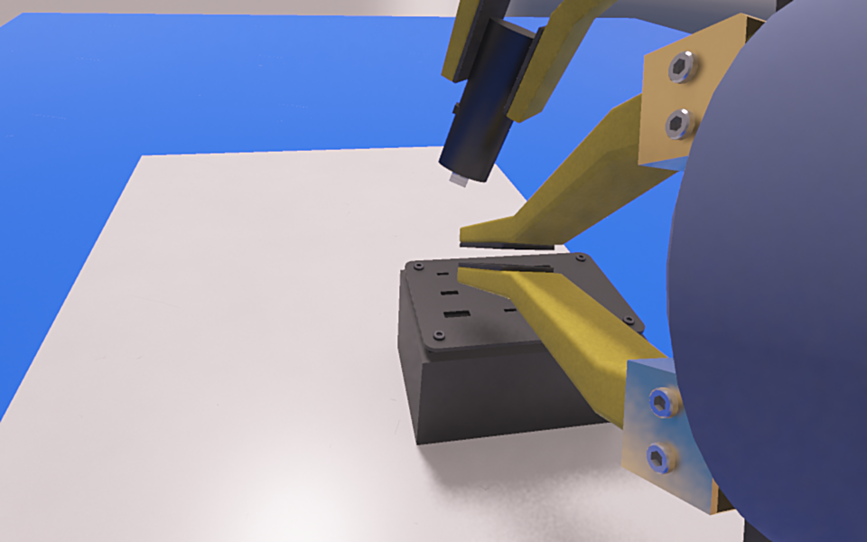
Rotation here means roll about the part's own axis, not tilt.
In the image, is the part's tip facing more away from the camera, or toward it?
Away
